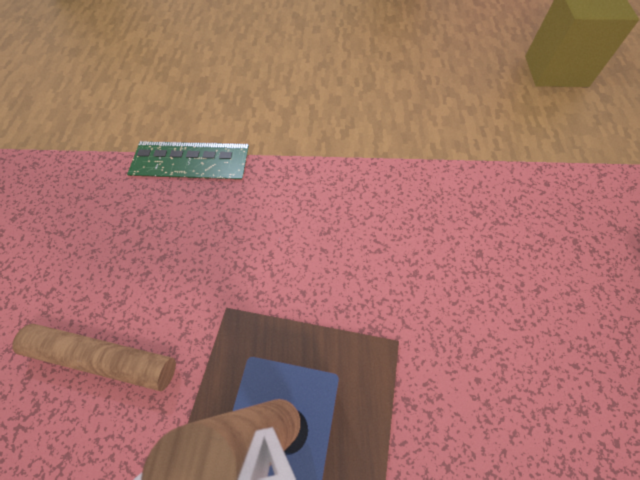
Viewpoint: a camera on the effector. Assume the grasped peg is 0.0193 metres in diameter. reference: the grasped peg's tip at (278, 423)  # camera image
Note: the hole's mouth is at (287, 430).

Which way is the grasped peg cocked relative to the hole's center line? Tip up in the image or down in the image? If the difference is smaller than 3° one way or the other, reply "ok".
up

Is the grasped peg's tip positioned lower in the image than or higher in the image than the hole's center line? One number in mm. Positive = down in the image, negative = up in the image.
-2.6

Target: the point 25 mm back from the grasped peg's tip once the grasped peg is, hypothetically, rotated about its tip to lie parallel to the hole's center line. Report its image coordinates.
(270, 420)

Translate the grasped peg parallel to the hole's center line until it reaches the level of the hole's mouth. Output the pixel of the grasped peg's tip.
(281, 424)

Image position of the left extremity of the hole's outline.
(265, 430)

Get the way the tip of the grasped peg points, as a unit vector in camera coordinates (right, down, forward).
[0.08, 0.35, 0.93]

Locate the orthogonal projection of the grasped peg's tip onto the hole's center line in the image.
(284, 429)

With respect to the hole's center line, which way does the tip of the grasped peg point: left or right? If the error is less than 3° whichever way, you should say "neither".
right

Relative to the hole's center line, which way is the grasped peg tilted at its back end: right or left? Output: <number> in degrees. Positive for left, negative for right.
4

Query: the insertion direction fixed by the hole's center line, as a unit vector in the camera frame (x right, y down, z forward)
[0.02, 0.48, 0.88]

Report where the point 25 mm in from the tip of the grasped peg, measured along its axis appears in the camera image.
(265, 430)

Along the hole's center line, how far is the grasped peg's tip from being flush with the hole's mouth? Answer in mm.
Unclear from nearly end-on: roughly 0 to 17 mm. A look from the side would settle it.

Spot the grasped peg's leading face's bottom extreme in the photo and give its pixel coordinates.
(277, 448)

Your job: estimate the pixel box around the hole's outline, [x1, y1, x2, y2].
[265, 407, 308, 455]
